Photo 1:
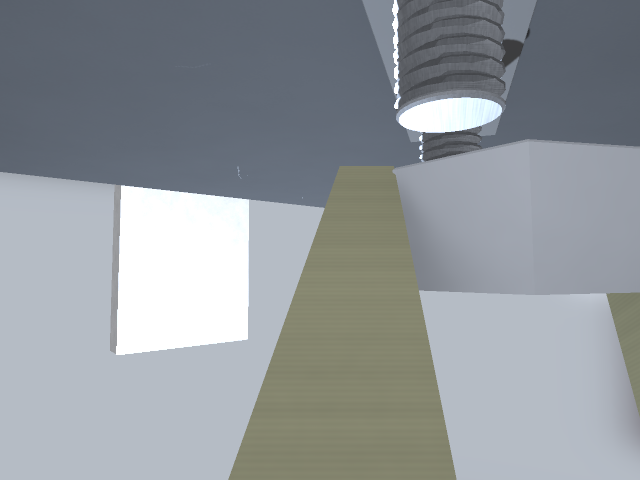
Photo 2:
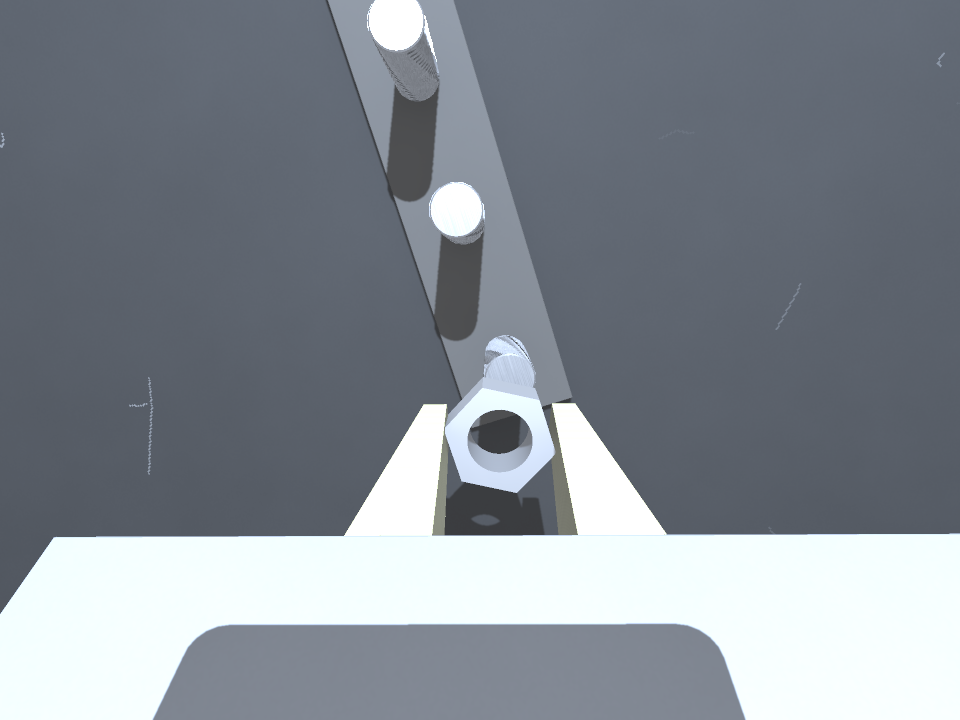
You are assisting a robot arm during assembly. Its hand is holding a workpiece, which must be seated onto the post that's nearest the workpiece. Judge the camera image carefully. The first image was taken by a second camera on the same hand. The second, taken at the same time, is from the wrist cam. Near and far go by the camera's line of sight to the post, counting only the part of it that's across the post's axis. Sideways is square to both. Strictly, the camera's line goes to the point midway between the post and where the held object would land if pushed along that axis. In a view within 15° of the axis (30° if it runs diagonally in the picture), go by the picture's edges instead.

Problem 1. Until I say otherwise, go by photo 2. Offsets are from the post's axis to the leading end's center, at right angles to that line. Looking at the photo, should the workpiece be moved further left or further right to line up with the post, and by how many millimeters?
Further right, 3 mm

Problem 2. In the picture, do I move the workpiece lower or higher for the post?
Move it higher in the picture.

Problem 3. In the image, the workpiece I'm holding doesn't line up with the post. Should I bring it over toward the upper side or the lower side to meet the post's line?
upper

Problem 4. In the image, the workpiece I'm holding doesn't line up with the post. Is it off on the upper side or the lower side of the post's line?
lower
